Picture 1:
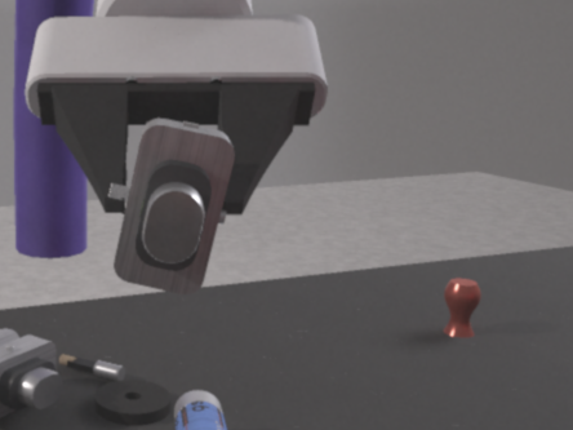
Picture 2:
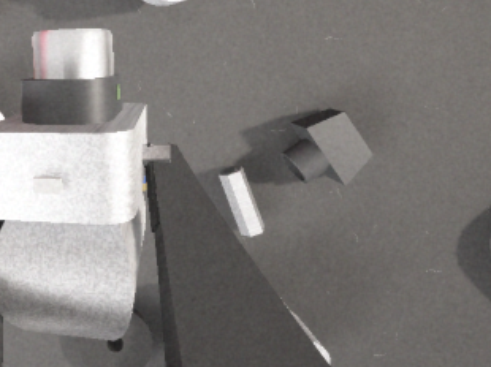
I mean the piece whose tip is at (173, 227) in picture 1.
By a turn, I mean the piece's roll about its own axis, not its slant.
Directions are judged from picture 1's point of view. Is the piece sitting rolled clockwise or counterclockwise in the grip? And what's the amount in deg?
12° clockwise
